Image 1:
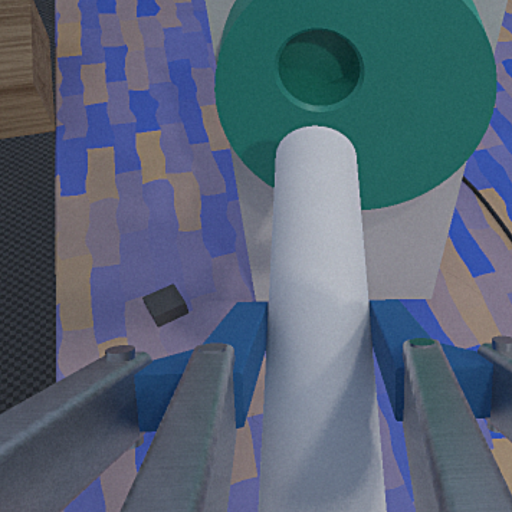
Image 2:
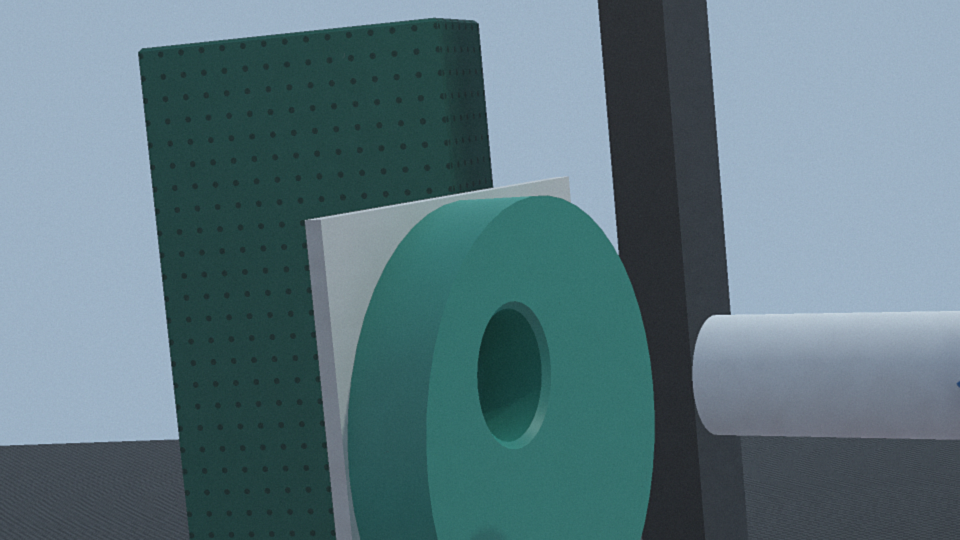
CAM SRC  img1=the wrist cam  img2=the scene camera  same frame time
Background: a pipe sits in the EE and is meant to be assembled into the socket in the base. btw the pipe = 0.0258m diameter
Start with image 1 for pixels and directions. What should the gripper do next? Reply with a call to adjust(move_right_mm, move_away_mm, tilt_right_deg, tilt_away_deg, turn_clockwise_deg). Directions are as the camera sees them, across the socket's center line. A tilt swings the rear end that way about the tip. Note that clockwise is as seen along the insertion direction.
adjust(1.7, 0.4, 0, 0, 0)

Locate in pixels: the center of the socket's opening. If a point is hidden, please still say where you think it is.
(319, 72)

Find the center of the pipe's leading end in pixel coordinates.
(316, 160)

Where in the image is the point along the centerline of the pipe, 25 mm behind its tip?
(317, 215)

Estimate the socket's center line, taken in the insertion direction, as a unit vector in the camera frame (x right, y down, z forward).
[-0.08, -0.80, 0.60]

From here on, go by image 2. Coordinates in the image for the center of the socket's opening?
(515, 375)

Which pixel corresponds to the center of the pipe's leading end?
(717, 374)

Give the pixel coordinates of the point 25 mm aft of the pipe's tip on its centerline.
(827, 375)

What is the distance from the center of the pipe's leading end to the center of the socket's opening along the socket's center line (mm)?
51

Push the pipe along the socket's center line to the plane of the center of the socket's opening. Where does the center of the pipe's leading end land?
(511, 374)

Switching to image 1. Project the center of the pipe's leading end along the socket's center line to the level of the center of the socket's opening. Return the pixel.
(315, 71)

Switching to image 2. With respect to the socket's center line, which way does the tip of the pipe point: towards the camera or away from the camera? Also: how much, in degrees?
0°
